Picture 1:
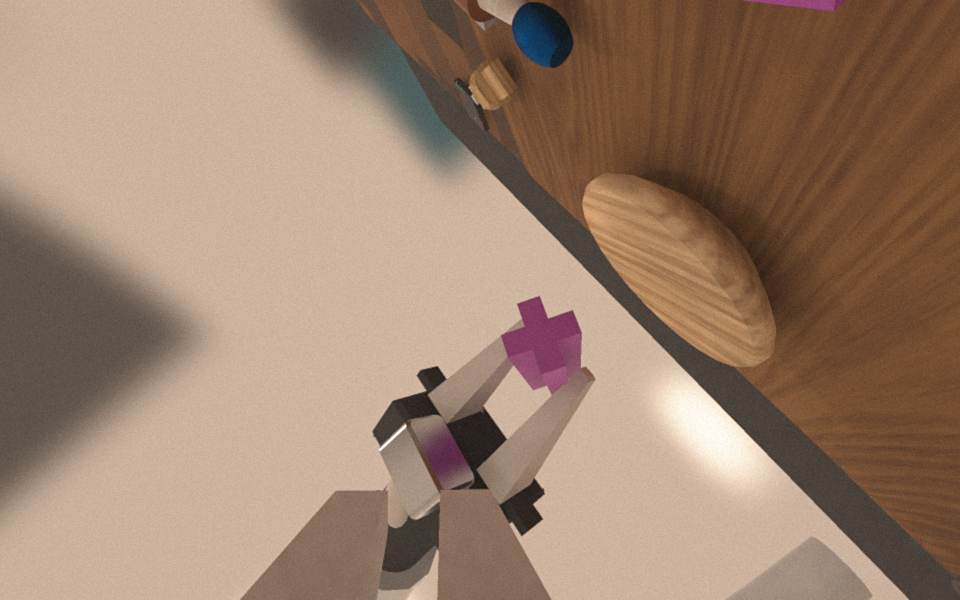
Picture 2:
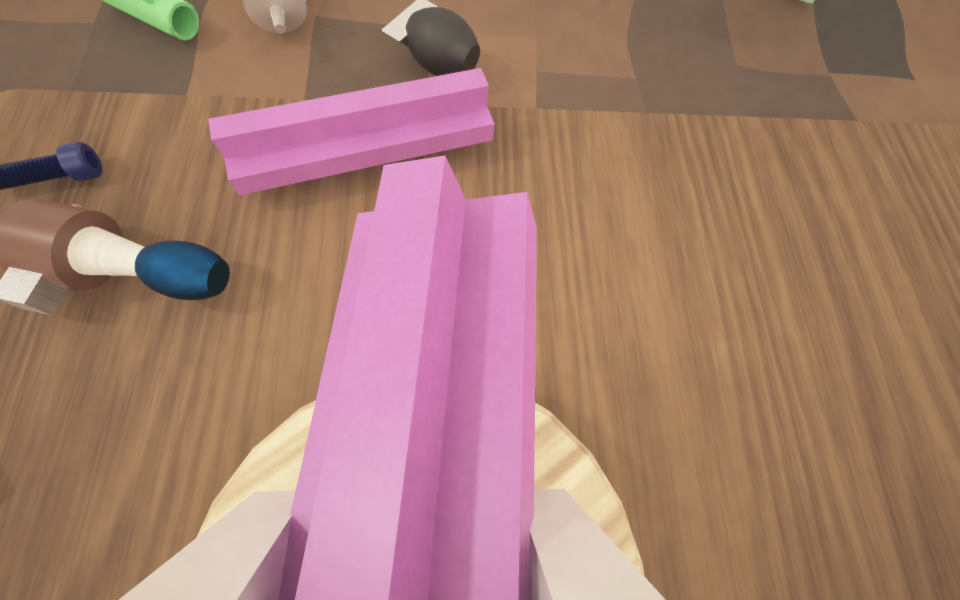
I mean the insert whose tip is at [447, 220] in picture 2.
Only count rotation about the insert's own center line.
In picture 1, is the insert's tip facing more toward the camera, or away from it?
Toward
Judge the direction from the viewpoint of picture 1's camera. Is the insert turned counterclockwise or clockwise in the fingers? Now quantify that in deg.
Clockwise, 20°
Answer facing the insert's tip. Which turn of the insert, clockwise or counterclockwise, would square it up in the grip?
Counterclockwise
